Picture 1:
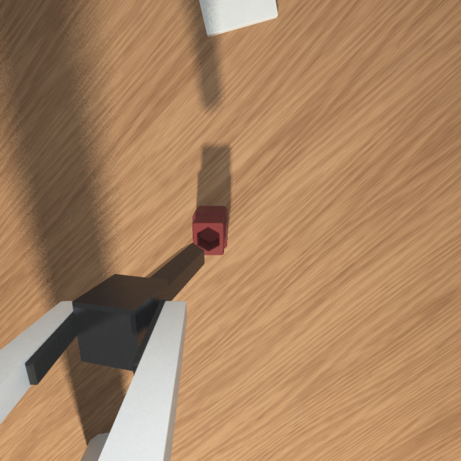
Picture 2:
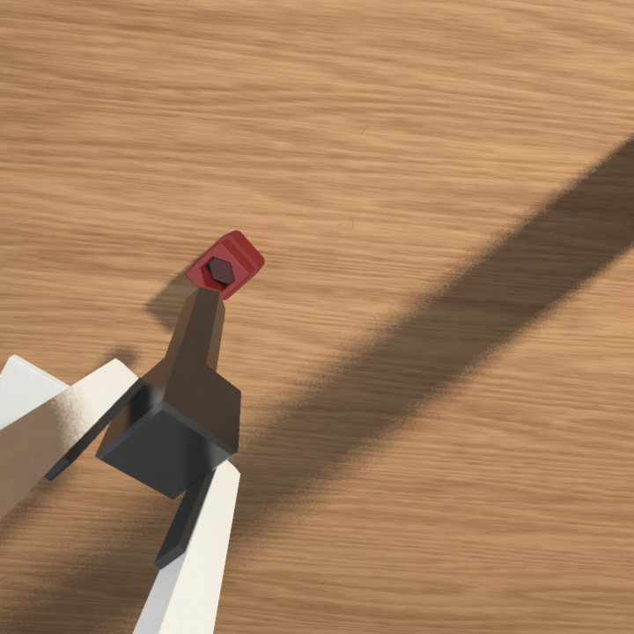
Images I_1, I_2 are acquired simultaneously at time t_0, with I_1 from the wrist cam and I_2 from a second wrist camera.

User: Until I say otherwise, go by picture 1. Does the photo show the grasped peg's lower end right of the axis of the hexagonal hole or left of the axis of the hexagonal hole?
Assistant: Left
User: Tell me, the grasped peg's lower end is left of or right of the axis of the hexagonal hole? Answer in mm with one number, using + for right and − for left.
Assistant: -5.7
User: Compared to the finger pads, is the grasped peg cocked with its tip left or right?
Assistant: Right
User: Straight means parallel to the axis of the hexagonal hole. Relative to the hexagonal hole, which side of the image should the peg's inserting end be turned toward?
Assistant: Left
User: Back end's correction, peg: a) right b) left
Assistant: a
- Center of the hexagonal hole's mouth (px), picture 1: (208,239)
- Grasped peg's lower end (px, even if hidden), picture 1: (193,255)
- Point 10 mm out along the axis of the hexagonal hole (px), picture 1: (207,244)
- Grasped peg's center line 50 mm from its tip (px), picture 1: (144,301)
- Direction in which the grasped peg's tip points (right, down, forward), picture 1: [0.24, -0.25, 0.94]
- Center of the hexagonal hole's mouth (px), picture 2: (217,274)
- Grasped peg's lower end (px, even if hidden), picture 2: (206,303)
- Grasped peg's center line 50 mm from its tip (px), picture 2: (184,388)
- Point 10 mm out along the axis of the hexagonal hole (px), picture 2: (211,279)
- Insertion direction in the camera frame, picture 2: [0.00, -0.29, 0.96]
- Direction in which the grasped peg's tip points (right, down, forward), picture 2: [-0.13, -0.47, 0.87]
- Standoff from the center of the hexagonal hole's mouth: 30.2 mm
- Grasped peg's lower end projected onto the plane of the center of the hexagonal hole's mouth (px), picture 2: (224,285)
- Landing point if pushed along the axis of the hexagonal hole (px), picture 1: (199,237)
